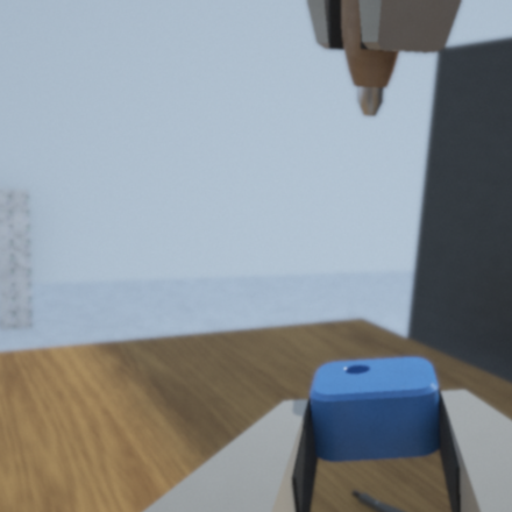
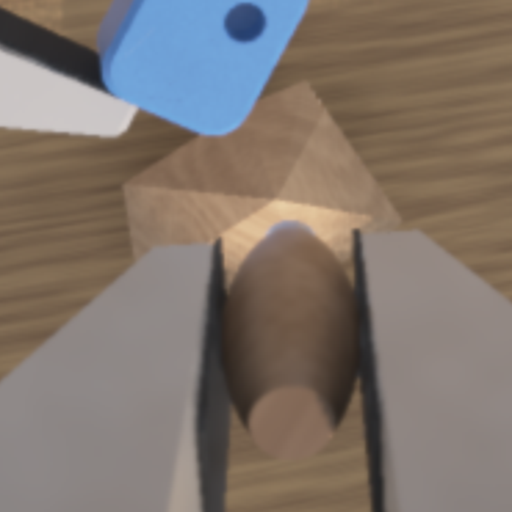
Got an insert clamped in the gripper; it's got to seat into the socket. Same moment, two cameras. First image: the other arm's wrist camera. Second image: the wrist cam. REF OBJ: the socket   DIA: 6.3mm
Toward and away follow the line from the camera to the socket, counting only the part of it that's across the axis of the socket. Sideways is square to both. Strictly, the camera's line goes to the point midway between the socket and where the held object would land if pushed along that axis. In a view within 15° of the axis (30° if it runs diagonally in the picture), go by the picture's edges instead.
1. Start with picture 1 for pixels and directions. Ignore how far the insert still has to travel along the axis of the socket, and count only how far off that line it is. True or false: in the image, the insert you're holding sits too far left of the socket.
False
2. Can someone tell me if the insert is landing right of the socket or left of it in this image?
It's landing right of it.
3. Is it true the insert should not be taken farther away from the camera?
No
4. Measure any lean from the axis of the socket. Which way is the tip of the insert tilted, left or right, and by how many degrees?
Left, 6 degrees
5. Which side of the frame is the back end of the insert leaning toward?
Right
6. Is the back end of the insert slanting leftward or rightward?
It slants rightward.
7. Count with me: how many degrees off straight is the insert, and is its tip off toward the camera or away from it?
8 degrees, away from the camera.
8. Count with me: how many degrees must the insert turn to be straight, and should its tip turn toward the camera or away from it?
8 degrees, toward the camera.
